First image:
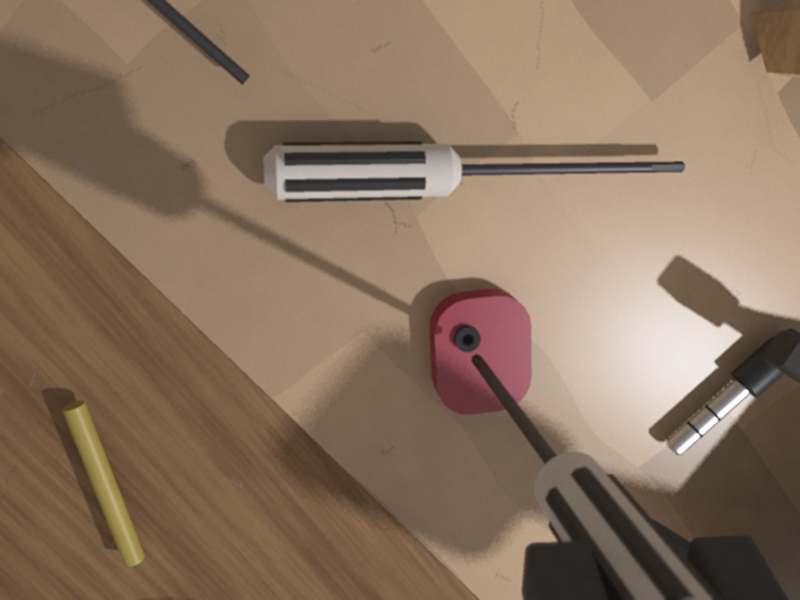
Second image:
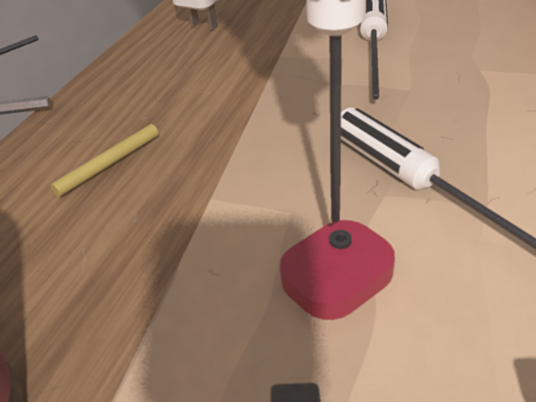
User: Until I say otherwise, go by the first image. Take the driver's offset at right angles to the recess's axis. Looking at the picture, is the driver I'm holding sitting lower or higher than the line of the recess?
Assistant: lower

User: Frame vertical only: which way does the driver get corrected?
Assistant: Toward the top

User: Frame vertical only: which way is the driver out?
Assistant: Toward the bottom
